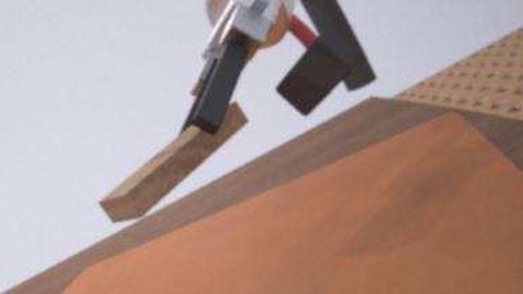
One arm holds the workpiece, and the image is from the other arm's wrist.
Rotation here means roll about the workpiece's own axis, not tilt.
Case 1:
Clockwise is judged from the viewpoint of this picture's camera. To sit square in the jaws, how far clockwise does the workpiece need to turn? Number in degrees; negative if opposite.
-20

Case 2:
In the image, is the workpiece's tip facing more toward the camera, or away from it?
Toward

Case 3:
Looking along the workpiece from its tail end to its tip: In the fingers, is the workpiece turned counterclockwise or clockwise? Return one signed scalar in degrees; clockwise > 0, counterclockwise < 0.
-20

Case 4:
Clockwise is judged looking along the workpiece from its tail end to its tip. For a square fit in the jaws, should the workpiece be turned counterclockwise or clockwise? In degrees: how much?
Clockwise, 20°
